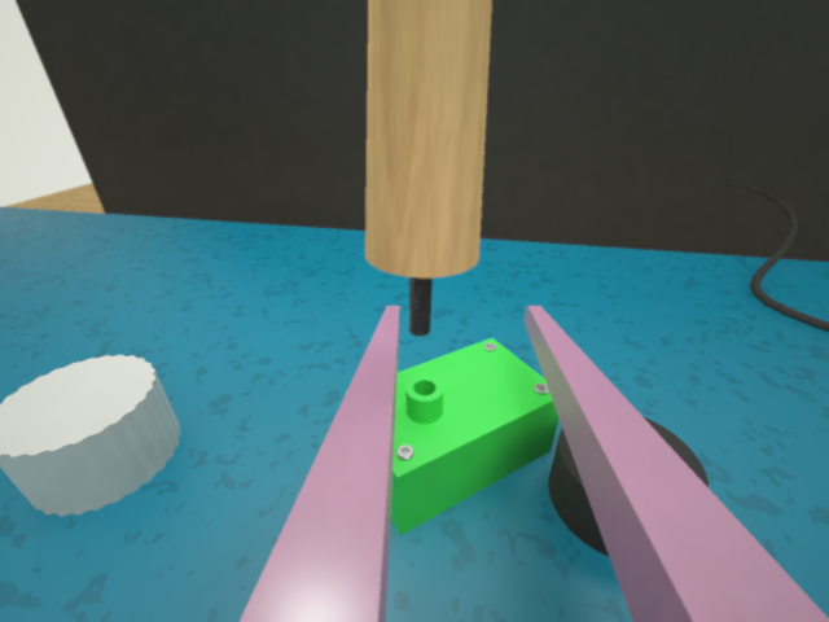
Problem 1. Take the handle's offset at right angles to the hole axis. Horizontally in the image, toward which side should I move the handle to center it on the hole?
The right.

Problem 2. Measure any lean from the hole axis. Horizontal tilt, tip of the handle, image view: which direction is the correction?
Right

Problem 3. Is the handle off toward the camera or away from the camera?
toward the camera

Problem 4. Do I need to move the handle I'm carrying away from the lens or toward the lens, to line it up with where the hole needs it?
I need to move it away from the lens.

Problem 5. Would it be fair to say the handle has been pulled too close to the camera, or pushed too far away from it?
pulled
